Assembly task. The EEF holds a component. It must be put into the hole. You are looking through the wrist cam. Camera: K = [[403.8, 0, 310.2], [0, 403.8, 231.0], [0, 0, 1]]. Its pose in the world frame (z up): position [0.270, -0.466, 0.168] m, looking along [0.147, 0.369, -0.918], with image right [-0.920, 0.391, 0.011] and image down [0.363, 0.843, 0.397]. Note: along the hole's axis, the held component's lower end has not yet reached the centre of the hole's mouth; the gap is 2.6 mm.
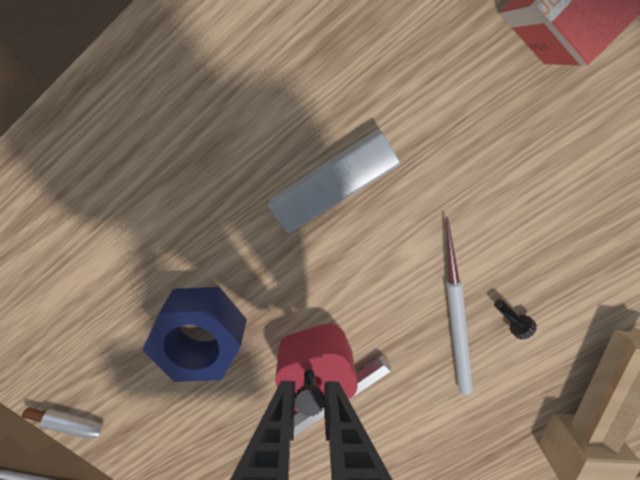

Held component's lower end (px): (309, 373)
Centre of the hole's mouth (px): (314, 382)
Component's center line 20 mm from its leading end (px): (309, 400)
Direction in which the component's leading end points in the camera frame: [-0.01, -0.19, 0.98]
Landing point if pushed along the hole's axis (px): (309, 369)
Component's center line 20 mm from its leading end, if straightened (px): (309, 409)
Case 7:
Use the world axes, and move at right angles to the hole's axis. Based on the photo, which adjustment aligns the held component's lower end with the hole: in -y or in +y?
+y
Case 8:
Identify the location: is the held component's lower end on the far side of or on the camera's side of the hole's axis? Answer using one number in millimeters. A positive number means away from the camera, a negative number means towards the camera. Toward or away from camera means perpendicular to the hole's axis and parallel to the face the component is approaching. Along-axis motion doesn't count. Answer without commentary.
-7.8
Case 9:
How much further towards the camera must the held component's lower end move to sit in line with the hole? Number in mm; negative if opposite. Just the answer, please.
-7.8
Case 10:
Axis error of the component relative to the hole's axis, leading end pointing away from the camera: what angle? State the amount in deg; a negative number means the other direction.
+12
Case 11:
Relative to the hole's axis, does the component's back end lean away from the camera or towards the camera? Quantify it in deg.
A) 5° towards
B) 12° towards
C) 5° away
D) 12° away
B
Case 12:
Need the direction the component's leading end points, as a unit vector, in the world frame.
[0.08, 0.20, -0.98]
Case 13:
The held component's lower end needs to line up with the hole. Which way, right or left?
Right
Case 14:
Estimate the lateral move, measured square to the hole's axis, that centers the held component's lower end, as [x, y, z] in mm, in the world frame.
[0.8, 8.1, 0.0]
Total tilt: 12°
